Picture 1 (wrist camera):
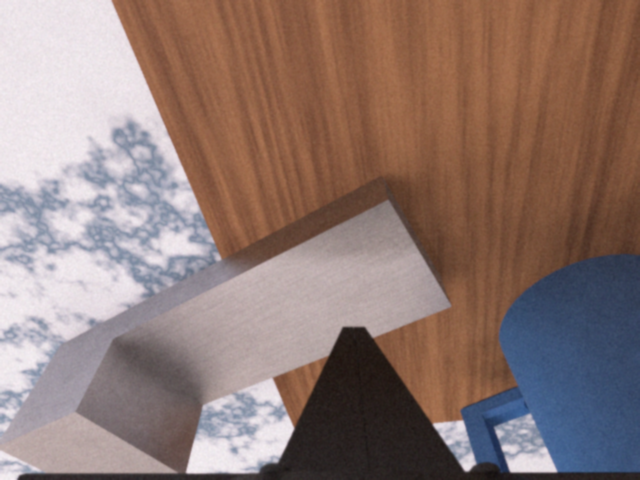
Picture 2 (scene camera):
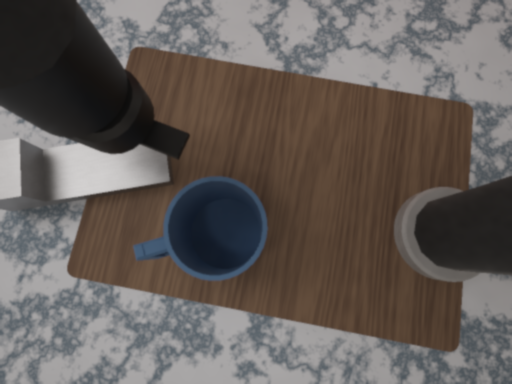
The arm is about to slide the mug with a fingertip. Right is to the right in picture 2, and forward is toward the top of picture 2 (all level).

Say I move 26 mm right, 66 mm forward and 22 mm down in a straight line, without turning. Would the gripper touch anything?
No.
